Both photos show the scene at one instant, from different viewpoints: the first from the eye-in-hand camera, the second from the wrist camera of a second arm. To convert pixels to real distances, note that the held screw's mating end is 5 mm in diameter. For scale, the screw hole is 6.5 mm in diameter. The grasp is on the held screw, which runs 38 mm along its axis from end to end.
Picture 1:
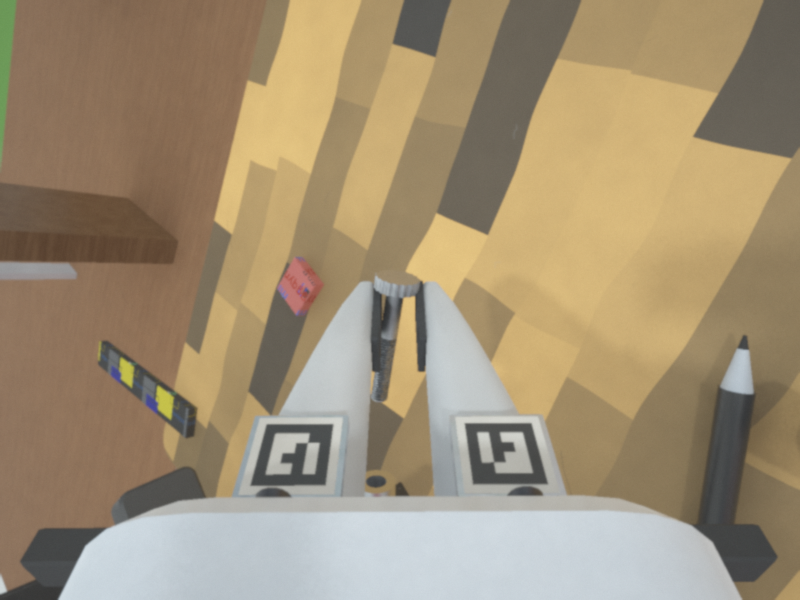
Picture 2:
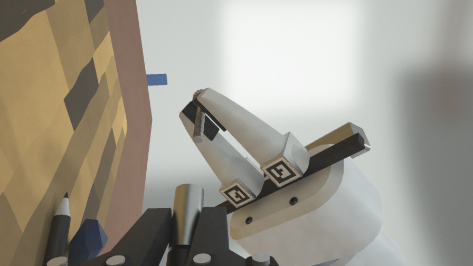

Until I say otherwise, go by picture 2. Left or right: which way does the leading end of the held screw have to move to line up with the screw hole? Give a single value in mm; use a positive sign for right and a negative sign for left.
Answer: -1.4
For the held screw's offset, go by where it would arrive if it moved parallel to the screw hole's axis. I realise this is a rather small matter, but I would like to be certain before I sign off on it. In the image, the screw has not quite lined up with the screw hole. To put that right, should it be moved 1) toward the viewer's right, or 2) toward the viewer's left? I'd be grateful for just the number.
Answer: 2
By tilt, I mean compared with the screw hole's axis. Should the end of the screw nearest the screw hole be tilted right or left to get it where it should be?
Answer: right
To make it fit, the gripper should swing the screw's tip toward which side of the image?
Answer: Right
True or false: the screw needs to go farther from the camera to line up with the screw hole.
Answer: False
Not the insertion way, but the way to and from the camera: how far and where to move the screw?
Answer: 2.2 mm closer to the camera
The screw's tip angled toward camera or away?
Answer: toward
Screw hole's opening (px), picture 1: (376, 481)
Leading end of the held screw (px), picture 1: (379, 397)
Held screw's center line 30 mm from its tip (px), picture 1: (393, 303)
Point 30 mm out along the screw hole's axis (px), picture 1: (375, 392)
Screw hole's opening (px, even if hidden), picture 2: (189, 190)
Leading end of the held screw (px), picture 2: (197, 139)
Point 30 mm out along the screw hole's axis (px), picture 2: (194, 135)
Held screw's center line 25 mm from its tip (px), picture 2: (201, 110)
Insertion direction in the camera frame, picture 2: [0.02, 0.77, -0.63]
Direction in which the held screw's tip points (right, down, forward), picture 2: [0.01, 0.64, -0.77]
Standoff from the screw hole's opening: 29.4 mm
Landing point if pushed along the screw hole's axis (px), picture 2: (193, 193)
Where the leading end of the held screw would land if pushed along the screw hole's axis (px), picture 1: (379, 486)
